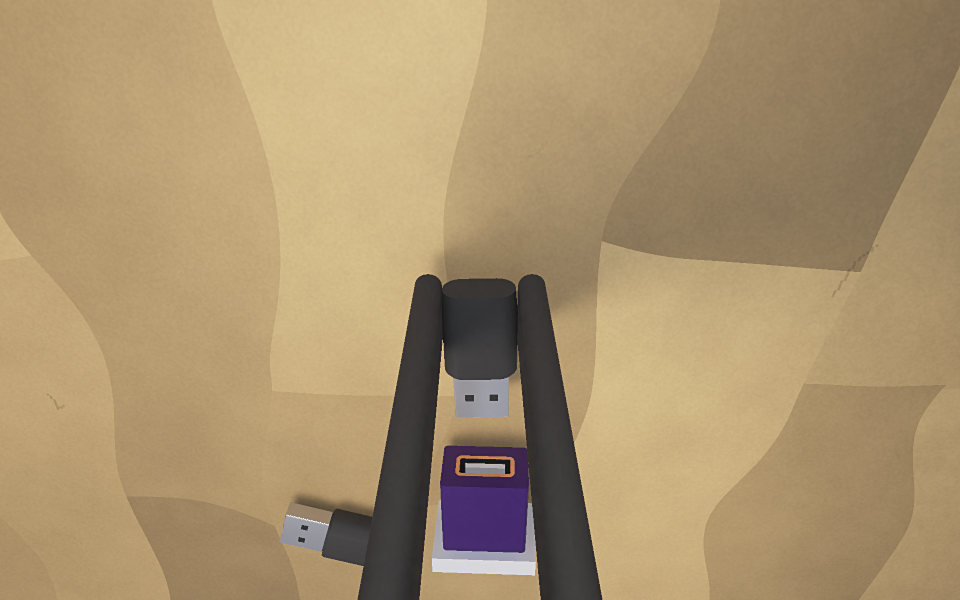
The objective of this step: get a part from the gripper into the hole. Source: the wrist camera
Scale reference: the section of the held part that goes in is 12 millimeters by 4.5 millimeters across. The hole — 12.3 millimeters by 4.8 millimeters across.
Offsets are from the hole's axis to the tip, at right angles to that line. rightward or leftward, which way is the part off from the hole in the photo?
leftward
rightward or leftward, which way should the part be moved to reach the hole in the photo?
rightward
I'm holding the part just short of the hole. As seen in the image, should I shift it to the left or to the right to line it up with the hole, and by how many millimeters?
To the right, 0.8 mm
